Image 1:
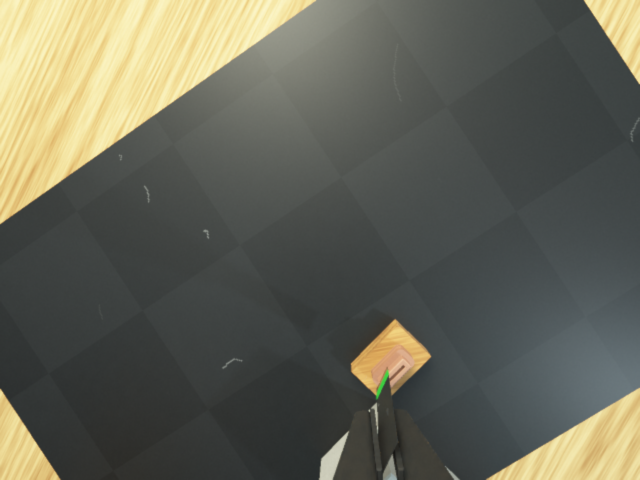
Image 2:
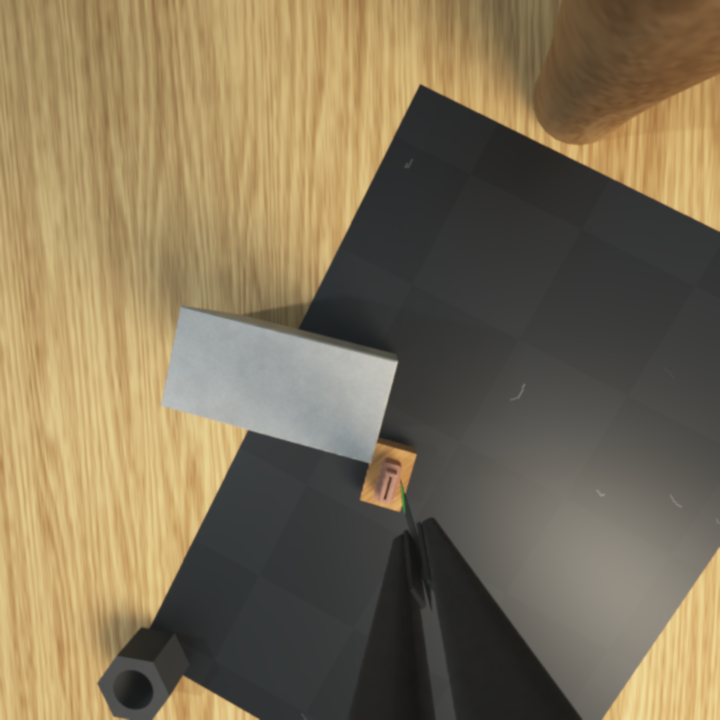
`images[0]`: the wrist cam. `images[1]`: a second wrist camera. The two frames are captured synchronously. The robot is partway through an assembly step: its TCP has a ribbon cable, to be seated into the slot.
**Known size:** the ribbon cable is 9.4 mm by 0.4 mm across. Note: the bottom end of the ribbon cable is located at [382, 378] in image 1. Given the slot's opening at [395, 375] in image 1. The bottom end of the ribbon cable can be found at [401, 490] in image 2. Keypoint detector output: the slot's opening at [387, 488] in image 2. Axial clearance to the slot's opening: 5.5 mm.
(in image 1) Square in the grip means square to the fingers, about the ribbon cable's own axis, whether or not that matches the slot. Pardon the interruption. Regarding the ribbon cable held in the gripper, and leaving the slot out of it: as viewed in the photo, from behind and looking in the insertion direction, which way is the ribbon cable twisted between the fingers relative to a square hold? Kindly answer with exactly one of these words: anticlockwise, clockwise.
clockwise
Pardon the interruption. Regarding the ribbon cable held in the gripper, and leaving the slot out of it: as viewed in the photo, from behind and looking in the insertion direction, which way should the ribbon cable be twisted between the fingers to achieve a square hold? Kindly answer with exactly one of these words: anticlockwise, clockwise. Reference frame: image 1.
anticlockwise
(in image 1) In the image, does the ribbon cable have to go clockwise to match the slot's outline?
Yes.
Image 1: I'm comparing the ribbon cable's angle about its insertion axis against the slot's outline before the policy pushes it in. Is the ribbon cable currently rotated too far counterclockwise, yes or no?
Yes.
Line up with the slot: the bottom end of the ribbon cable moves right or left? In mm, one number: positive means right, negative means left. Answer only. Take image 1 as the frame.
5
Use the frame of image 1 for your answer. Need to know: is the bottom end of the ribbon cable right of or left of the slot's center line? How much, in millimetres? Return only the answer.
left, 5 mm
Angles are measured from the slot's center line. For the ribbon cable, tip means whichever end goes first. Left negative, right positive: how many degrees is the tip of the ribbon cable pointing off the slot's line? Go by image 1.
3°
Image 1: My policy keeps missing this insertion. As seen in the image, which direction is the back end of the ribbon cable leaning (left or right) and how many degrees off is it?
Left, 3 degrees
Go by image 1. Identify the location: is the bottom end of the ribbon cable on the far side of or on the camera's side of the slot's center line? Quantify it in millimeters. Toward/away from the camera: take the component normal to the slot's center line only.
camera's side, 3 mm
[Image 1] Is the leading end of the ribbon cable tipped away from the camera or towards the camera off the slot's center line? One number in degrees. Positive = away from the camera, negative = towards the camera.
5
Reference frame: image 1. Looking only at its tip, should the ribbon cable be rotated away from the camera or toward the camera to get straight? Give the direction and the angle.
Toward the camera, 5°
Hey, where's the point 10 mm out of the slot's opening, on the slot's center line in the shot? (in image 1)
[398, 386]
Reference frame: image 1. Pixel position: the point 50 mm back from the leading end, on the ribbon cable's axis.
[387, 446]
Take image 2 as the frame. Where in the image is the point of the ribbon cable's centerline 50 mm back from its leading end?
[426, 577]
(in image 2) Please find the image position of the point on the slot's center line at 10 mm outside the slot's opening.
[387, 499]
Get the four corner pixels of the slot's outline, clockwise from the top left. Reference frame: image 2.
[389, 476], [392, 477], [385, 499], [383, 499]
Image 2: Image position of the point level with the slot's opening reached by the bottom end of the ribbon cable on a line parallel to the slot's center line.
[400, 484]
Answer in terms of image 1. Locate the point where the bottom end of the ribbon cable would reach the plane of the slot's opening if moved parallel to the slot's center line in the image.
[380, 372]
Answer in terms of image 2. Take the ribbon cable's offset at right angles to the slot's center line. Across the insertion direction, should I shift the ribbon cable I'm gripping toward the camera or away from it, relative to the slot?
I should shift it away from the camera.
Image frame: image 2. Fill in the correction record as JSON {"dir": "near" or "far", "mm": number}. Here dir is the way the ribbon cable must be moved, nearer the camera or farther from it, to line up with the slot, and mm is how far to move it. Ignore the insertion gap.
{"dir": "far", "mm": 2}
